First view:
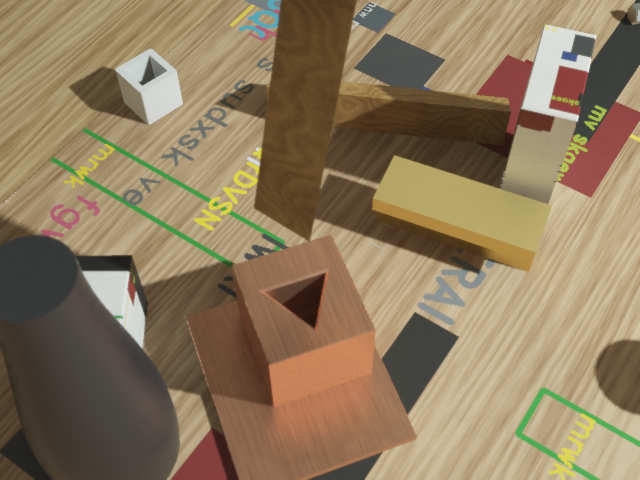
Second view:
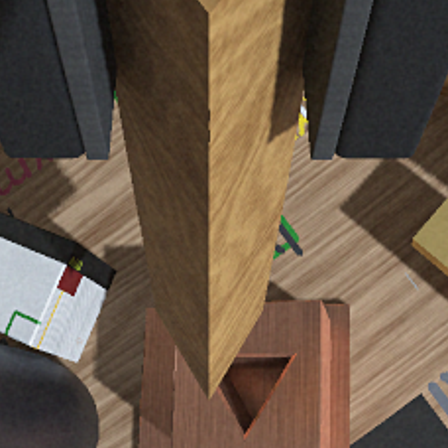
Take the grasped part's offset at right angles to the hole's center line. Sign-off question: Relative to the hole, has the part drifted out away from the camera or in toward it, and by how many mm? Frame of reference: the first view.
Out away from the camera, 4.7 mm
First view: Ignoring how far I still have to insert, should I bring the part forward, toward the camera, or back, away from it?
I should bring it forward.
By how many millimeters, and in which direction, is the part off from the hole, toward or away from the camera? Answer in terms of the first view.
4.7 mm away from the camera
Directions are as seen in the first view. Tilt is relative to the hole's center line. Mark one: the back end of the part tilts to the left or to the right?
right
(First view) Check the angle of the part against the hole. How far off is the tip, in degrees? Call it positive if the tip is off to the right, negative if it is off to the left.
-10°
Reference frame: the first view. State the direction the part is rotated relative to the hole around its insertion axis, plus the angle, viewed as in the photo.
counterclockwise, 3°
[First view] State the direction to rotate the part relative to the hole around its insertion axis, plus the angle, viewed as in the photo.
clockwise, 3°
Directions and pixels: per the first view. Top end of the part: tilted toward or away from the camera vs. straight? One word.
away
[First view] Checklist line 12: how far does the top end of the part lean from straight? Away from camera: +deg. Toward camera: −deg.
13°
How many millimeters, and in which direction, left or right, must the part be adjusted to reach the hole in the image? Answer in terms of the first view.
1.4 mm, right
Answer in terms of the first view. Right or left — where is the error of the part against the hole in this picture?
Left
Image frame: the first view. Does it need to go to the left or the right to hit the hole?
right
